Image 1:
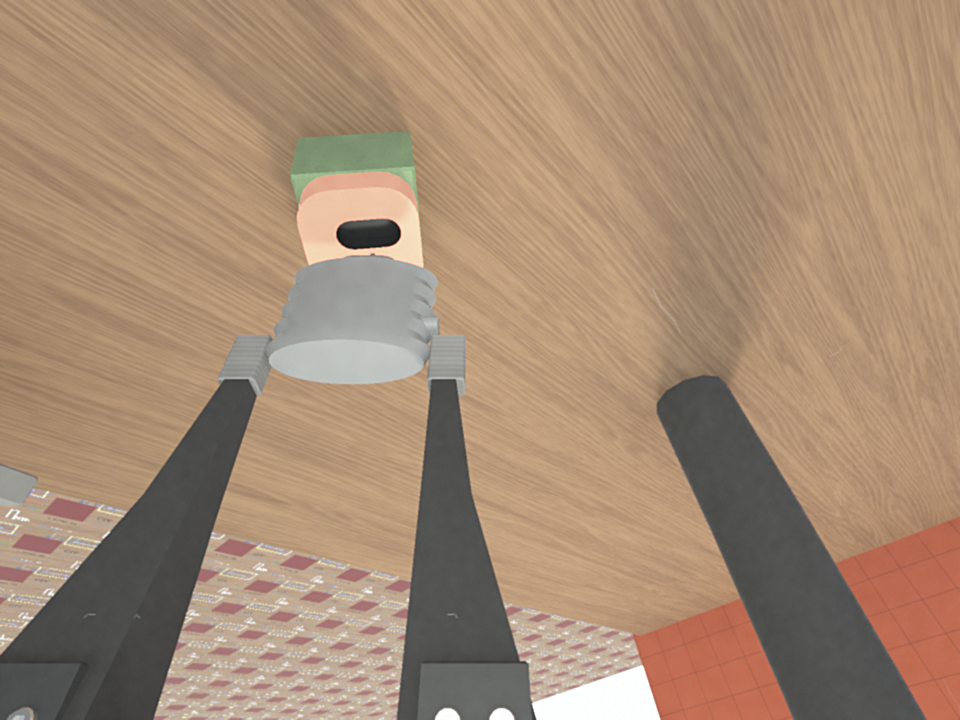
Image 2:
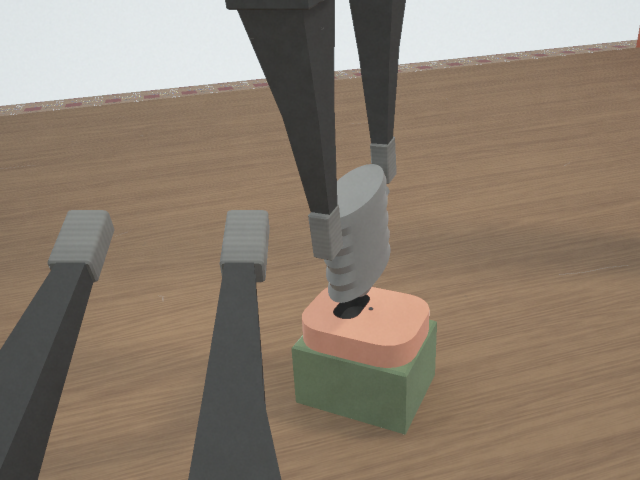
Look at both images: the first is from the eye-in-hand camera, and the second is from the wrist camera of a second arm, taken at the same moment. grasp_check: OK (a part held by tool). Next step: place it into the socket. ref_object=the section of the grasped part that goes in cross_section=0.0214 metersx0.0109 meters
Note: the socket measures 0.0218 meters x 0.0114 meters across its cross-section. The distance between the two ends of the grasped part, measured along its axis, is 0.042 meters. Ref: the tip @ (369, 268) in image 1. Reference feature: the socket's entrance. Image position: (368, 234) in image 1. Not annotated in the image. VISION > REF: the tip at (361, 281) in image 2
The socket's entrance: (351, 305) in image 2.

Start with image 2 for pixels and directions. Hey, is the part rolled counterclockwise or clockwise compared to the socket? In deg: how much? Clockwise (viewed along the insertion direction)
0°
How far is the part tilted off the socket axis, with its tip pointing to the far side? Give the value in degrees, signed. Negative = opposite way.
8
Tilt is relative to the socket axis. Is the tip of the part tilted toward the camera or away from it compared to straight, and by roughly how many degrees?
Away from the camera, 8°
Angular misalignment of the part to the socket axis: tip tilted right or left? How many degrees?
Right, 3°
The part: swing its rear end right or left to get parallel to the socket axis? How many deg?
Right, 3°
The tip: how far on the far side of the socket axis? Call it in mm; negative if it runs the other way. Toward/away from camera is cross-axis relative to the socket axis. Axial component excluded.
-2
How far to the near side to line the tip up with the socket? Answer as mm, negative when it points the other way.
-2
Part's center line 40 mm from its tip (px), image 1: (348, 356)
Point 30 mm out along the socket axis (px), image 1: (368, 290)
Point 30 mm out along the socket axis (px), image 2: (349, 240)
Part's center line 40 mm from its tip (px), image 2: (353, 195)
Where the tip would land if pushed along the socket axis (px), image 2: (362, 308)
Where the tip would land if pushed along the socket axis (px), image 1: (369, 246)
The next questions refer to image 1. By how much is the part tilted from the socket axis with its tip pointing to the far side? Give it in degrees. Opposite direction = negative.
-1
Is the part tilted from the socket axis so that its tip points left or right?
Right
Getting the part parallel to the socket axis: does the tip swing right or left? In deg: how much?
Left, 8°
